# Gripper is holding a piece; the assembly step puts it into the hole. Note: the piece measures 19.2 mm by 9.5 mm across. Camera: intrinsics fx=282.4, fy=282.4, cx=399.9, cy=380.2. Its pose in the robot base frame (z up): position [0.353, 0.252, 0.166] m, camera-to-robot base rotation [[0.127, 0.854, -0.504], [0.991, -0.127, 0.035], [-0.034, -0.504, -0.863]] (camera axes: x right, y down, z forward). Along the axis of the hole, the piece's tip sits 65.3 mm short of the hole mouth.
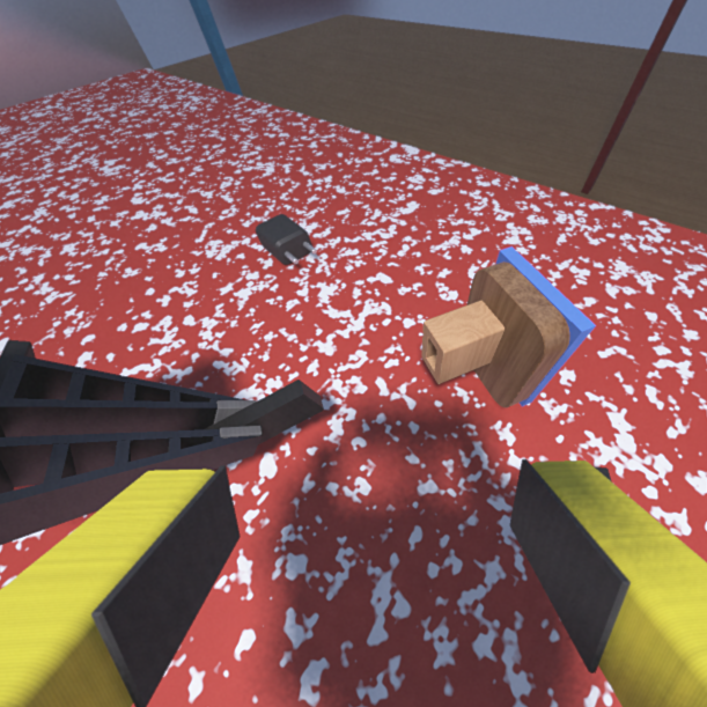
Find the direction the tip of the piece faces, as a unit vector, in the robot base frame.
[-0.26, 0.93, 0.25]
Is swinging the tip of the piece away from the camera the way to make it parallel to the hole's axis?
yes
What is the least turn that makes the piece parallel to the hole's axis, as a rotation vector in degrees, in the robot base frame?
[-14, -4, 1]
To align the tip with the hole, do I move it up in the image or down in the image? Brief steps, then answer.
Tip at (312, 394), hole at (431, 354)
Gap along the axis ≈ 65.3 mm
Pushed straight in, it lands at (431, 348)
Its miss has a component of 5.2 px up in the image
Scale that way ≈ 1.86 px/mm
Offset = 5.2 / 1.86 = 2.8 mm
Final answer: down
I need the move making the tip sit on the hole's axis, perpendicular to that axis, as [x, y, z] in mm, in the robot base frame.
[0.0, 0.0, -5.3]
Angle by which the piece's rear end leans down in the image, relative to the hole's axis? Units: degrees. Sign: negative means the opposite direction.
6
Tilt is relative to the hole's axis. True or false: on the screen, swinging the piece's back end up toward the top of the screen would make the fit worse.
False
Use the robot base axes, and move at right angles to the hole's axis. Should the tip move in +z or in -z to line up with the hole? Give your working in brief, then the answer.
Move down in the image ≈ 2.8 mm, along [0.81, 0.24, -0.53]
Move away from the camera ≈ 4.5 mm, along [-0.51, -0.15, -0.85]
z: 2.8 × -0.53 + 4.5 × -0.85 = -5.3 mm
Final answer: -z
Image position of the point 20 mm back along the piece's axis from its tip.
(277, 413)
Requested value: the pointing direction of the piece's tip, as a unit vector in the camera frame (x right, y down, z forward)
[0.89, -0.46, -0.05]
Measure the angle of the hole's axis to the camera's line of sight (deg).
72
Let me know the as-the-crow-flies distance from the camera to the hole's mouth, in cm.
15.6 cm
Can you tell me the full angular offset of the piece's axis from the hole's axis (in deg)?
14
